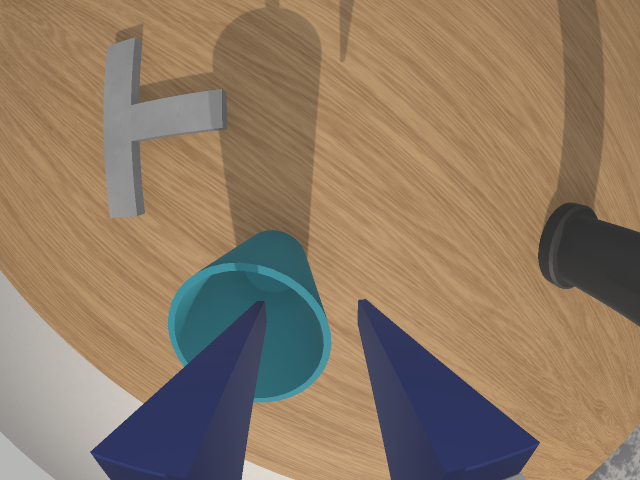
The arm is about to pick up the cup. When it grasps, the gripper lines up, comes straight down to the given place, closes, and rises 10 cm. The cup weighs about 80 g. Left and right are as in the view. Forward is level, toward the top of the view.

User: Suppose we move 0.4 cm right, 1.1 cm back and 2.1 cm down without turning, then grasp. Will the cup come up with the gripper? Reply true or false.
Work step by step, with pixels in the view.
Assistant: Open fingertips: [278, 311] and [357, 309]
Their height above the table: 8.3 cm
Way in: clear.
The fingers overlap it by 3.1 cm from their tips.
Width at the pads: 0.5 cm
Once gripped, the pads press on it head-on.
Weight: about 80 g
Center of mass: [263, 291], 3.6 cm horizontally from the middle of where it's gripped
The pads can hold that.
Answer: true
